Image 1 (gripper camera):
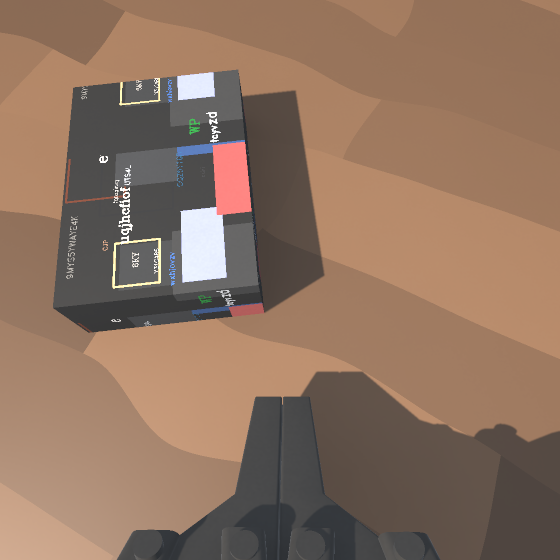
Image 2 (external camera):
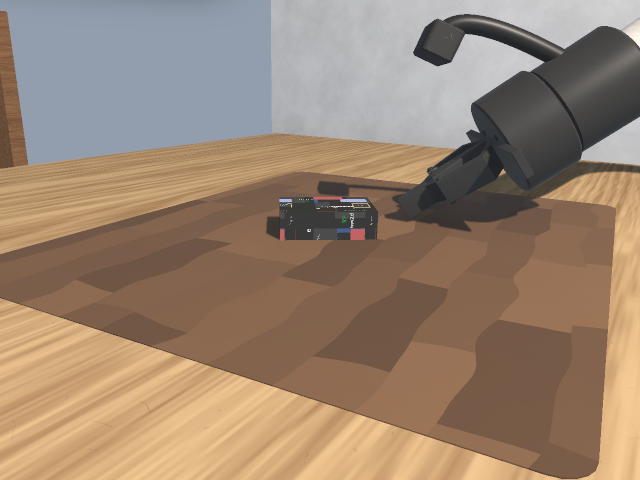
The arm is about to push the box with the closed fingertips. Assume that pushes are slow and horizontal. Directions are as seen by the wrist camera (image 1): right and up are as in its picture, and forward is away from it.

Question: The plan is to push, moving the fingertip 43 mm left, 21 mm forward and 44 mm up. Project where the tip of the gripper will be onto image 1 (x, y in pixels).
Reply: (123, 237)

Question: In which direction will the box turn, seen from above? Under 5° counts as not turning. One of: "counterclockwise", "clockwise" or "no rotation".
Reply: clockwise

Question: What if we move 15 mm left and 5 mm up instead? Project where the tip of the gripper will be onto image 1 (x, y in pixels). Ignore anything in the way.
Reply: (217, 402)
